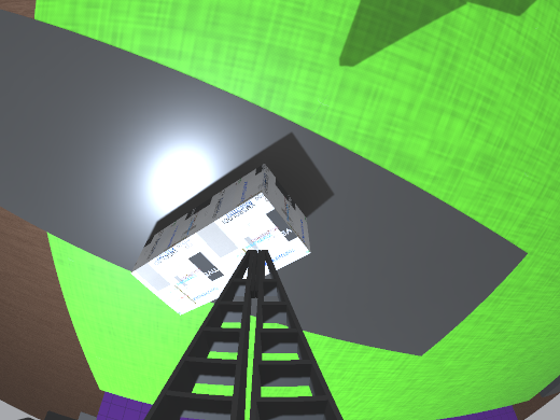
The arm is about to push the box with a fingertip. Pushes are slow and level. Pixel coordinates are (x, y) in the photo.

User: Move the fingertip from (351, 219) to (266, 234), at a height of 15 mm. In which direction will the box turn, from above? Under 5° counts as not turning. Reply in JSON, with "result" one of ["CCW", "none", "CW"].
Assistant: {"result": "none"}
